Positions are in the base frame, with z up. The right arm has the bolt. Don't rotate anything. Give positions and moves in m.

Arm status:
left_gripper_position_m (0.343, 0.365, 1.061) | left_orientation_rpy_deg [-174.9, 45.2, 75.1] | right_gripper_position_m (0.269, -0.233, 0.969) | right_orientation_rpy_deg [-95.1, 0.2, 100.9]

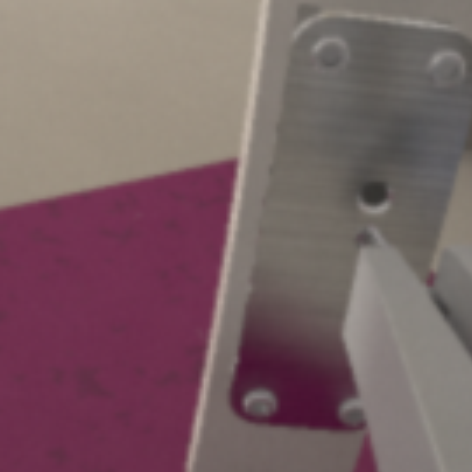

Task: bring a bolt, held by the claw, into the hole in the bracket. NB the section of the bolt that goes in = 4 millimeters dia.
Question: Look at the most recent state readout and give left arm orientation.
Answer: [-174.9, 45.2, 75.1]

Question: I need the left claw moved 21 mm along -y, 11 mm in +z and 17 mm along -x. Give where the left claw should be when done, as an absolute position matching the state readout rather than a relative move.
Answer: (0.326, 0.344, 1.072)
